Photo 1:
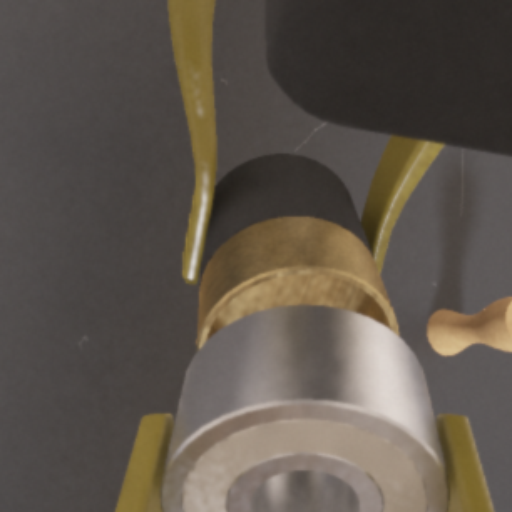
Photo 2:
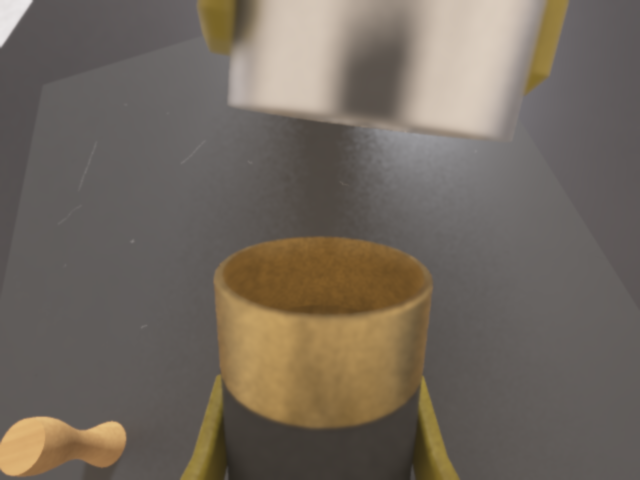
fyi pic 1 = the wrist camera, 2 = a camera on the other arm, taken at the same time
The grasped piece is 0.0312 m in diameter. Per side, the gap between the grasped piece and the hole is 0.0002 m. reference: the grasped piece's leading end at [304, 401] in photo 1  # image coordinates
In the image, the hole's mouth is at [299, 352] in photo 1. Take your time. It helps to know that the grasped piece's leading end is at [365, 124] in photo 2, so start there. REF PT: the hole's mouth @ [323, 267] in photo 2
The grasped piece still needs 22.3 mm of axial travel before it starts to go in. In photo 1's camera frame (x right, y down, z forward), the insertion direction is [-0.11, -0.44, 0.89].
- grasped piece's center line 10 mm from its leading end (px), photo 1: [304, 468]
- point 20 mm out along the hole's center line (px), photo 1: [314, 450]
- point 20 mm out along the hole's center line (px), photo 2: [326, 138]
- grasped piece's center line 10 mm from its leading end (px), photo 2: [379, 29]
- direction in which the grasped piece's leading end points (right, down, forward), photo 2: [-0.12, 0.96, 0.27]
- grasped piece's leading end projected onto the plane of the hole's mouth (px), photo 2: [356, 298]
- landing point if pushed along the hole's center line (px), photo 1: [289, 295]
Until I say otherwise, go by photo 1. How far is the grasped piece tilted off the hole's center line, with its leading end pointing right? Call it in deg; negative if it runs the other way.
6
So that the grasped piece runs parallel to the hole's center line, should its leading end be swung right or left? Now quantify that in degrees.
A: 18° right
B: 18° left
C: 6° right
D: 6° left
D
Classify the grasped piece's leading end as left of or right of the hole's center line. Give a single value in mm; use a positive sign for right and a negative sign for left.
0
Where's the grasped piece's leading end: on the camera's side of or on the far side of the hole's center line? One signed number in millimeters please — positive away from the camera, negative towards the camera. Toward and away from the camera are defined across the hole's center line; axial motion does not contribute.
-12
